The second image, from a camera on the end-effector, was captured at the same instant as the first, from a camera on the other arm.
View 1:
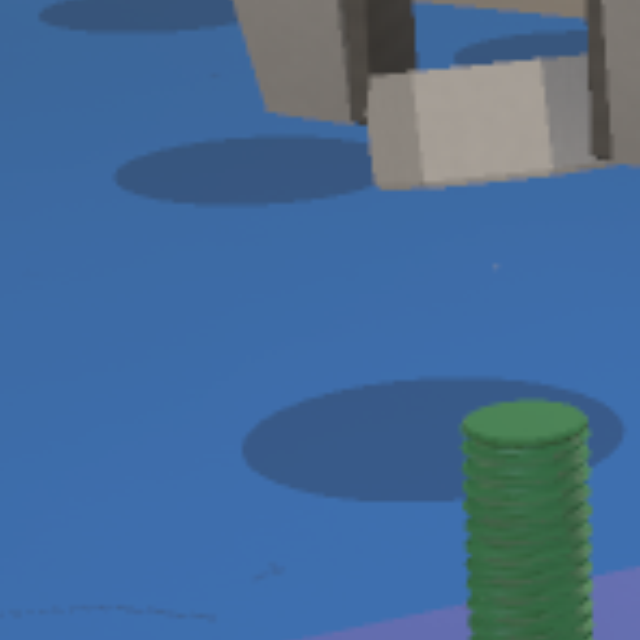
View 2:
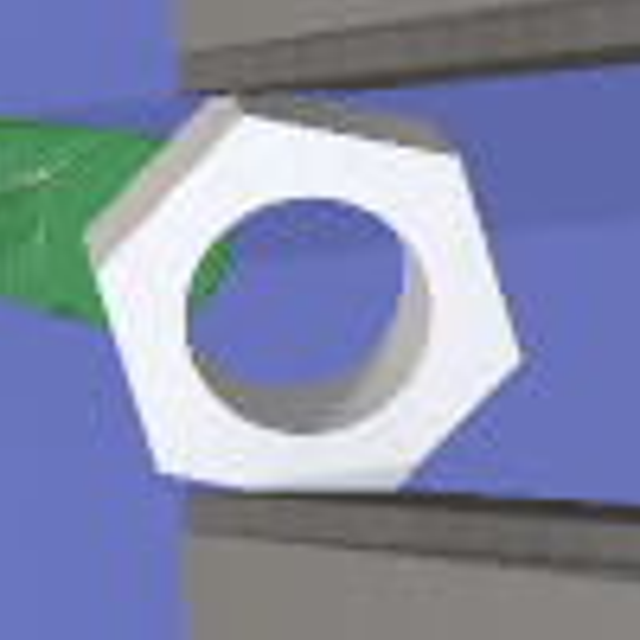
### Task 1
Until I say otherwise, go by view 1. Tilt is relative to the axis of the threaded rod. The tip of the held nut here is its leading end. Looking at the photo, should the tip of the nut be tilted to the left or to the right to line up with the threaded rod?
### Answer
To the left.

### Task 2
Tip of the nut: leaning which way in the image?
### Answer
Right

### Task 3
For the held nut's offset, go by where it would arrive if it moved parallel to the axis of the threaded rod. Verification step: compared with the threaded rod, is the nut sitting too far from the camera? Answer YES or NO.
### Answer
NO

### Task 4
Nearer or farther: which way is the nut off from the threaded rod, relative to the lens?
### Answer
Nearer

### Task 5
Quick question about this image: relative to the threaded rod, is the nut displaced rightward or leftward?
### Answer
It's displaced leftward.

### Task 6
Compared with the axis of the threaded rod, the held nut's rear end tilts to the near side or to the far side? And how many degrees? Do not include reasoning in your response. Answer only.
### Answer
12 deg to the far side

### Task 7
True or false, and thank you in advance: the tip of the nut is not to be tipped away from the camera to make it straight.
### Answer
False
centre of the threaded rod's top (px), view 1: (524, 419)
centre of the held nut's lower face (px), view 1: (499, 177)
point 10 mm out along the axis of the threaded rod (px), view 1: (518, 209)
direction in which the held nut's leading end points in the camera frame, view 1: [0.10, 0.99, 0.06]
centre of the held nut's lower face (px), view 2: (285, 273)
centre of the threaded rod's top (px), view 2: (136, 234)
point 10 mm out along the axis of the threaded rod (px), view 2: (229, 254)
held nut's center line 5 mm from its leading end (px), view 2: (307, 315)
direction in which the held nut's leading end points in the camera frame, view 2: [0.08, -0.23, 0.97]
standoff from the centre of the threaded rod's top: 11.7 mm
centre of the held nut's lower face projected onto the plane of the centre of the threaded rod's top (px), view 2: (171, 248)
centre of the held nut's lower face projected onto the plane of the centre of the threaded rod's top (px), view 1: (507, 425)
